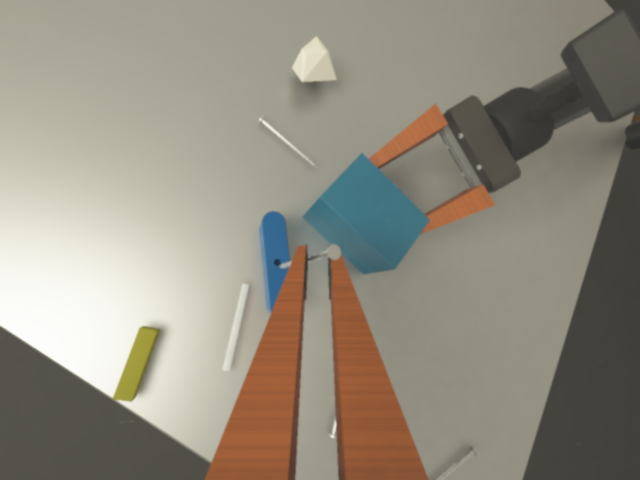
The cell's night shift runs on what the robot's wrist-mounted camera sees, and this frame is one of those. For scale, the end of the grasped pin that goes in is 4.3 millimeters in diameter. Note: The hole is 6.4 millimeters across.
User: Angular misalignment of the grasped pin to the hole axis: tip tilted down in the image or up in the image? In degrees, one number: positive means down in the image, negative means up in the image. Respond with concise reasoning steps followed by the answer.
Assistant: Tip at (280, 266)
50 mm back along its center line: (310, 258)
If it were straight, that would be at (292, 259)
The difference has a component of 2.1 px up in the image
At about 1.48 px/mm, that's 2.1 / 1.48 = 1.4 mm
Its tail end leans asin(1.4 / 50) = 2° that way, so its tip points down in the image
Answer: +2
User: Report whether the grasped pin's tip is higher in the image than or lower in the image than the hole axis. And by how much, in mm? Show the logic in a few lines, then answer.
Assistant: Tip at (280, 266), hole at (277, 262)
Gap along the axis ≈ 14.8 mm
Pushed straight in, it lands at (277, 268)
Its miss has a component of 6.3 px down in the image
Scale that way ≈ 1.13 px/mm
Offset = 6.3 / 1.13 = 5.6 mm
Answer: lower, 5.6 mm
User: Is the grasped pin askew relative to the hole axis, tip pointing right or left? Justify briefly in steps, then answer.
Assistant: Tip at (280, 266)
50 mm back along its center line: (310, 258)
If it were straight, that would be at (292, 259)
The difference has a component of 19.0 px right
At about 1.45 px/mm, that's 19.0 / 1.45 = 13.1 mm
Its tail end leans asin(13.1 / 50) = 15° that way, so its tip points left
Answer: left
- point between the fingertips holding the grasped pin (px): (317, 255)
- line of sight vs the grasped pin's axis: 25 degrees
